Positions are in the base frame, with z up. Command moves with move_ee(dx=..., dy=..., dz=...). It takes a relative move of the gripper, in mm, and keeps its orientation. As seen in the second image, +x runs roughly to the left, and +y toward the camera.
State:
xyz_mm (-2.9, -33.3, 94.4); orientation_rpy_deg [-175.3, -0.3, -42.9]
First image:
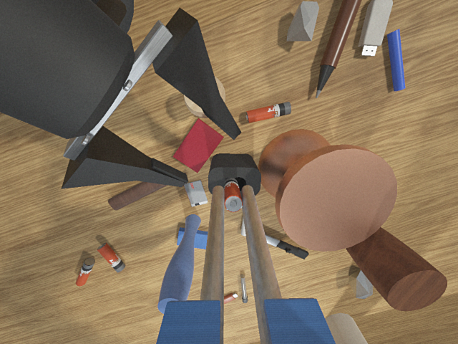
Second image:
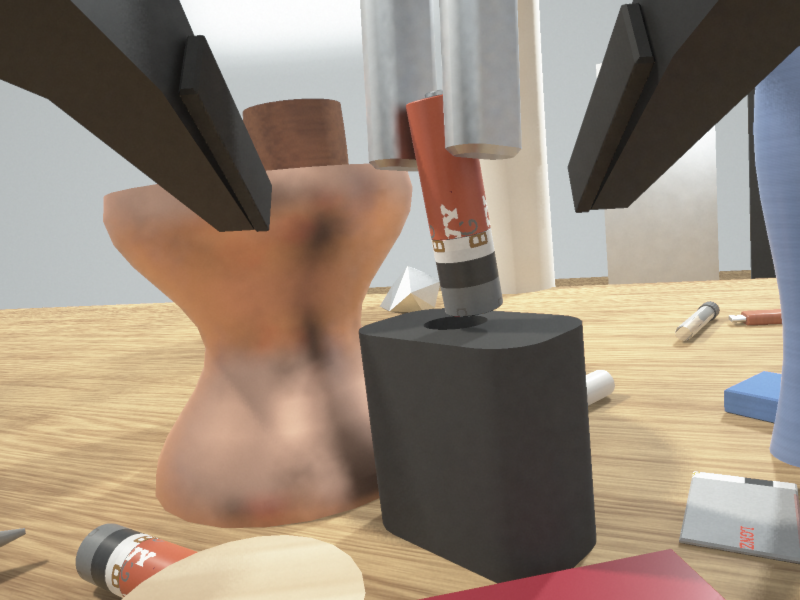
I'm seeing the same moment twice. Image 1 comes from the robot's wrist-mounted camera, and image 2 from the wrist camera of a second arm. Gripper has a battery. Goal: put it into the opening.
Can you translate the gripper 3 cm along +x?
move_ee(dx=30.0, dy=0.0, dz=0.0)
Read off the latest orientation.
[-175.3, -0.3, -42.9]
